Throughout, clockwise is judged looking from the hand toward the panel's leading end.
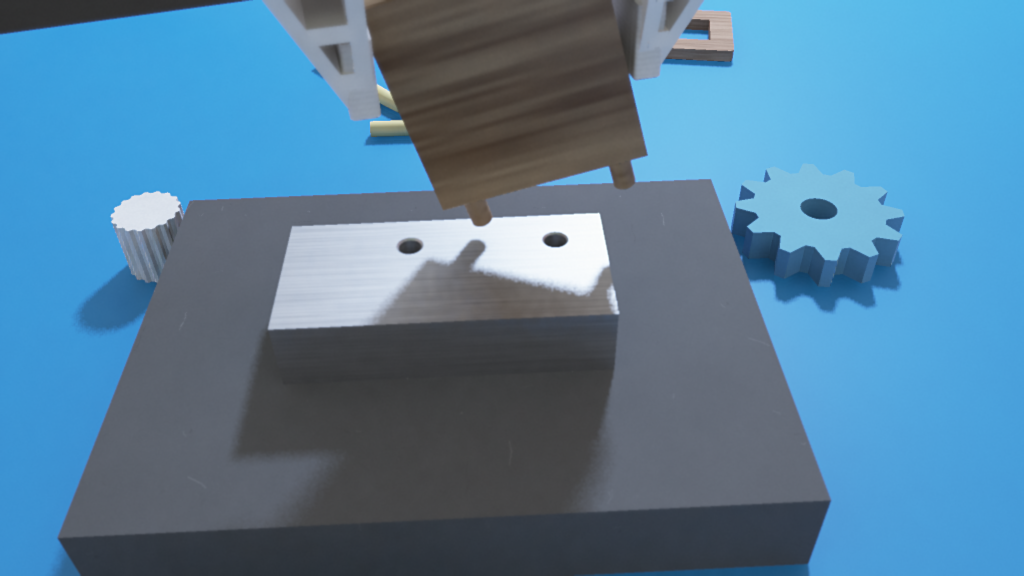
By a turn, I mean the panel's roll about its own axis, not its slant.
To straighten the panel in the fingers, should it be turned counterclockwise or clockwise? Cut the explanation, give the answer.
counterclockwise

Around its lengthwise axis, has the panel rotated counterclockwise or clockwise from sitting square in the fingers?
clockwise
